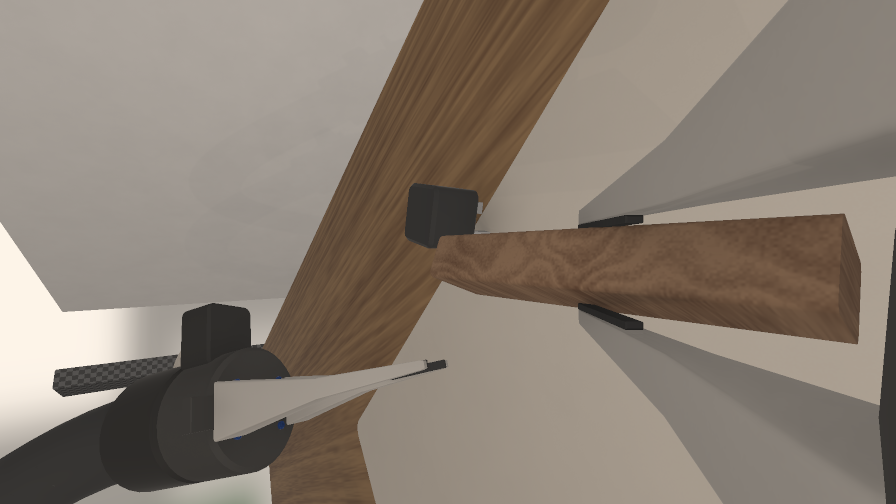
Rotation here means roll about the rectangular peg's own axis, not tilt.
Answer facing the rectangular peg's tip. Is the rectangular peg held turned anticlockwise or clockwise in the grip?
Anticlockwise
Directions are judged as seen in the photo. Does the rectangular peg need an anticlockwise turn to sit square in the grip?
Yes
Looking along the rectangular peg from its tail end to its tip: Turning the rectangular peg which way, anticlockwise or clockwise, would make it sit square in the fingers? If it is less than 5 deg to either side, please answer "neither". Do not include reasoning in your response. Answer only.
Anticlockwise
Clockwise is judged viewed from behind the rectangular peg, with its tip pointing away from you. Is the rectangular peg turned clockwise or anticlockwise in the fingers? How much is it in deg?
19.7 deg clockwise
